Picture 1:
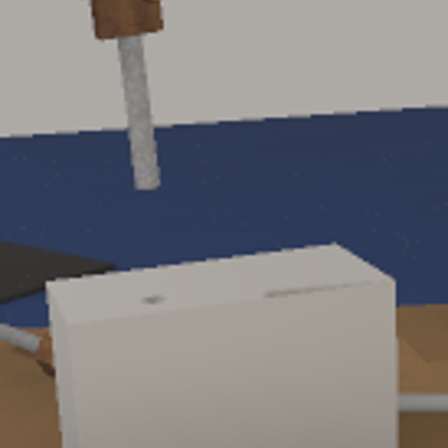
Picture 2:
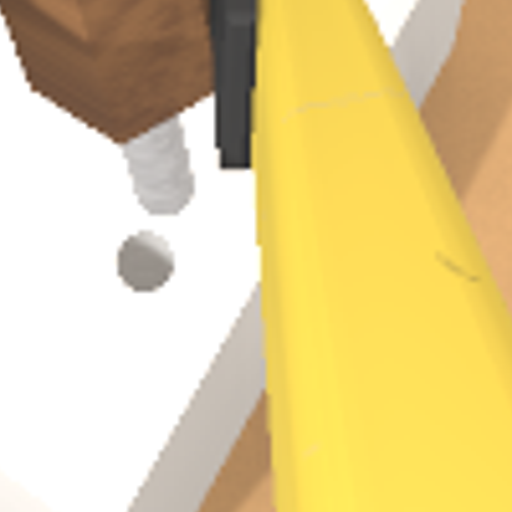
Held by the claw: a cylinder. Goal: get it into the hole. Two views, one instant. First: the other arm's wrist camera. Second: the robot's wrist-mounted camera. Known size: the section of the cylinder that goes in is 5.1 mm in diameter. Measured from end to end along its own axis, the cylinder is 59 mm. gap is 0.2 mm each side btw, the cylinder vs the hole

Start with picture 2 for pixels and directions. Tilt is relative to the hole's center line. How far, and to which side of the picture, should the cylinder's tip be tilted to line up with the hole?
3.5° to the left
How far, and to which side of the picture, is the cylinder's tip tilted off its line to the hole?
3.5° to the right
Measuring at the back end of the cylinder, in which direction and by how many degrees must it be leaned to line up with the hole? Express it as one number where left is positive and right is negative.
-3.5°
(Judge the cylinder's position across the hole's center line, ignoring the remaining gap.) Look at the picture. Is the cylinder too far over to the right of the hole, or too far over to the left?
right
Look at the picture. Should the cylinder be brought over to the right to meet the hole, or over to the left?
left
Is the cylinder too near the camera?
Yes
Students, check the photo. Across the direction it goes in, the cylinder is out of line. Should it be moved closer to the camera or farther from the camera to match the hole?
Farther
